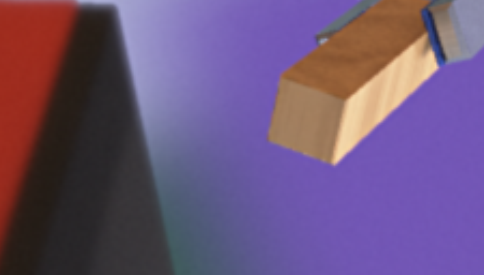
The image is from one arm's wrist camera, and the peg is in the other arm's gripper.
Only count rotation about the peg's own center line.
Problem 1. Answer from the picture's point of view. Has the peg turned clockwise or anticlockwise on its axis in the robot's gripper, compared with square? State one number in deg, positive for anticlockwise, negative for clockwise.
-31.9
